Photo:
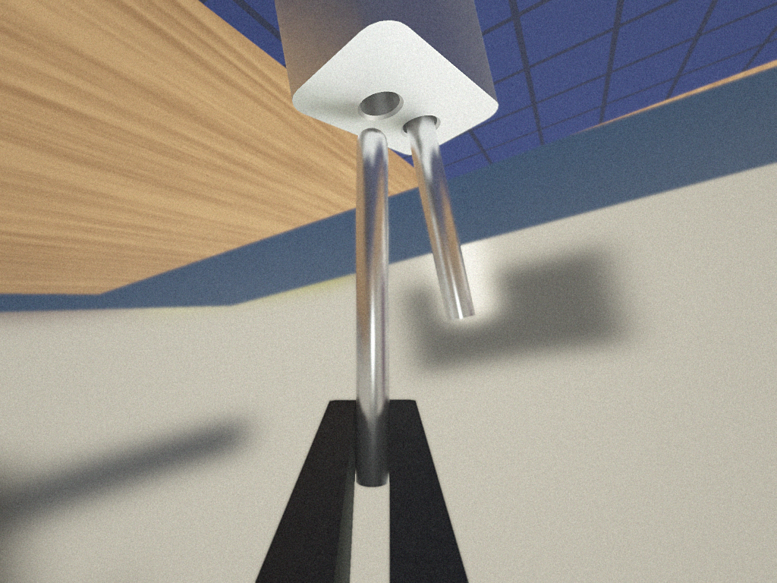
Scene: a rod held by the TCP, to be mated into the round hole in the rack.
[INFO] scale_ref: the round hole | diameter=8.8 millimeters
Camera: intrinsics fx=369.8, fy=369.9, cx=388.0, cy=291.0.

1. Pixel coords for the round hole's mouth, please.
[380, 106]
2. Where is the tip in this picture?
[371, 130]
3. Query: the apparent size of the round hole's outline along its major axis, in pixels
40
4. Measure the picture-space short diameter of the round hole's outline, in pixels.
23
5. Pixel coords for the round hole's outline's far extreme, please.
[382, 117]
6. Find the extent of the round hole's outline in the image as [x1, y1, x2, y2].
[361, 93, 400, 118]
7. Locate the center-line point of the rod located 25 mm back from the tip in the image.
[372, 240]
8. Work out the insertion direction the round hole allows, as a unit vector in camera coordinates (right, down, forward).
[-0.19, -0.98, 0.09]
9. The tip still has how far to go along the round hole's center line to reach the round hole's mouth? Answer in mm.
4.0 mm
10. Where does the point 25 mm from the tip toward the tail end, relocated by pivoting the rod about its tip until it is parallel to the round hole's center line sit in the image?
[393, 238]
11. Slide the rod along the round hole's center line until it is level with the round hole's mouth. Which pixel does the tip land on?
[368, 113]
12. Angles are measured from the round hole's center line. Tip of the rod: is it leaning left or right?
Right.
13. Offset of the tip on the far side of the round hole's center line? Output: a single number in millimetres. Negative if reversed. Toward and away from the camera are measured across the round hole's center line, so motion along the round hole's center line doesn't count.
+1.4
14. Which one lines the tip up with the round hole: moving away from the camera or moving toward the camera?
Toward
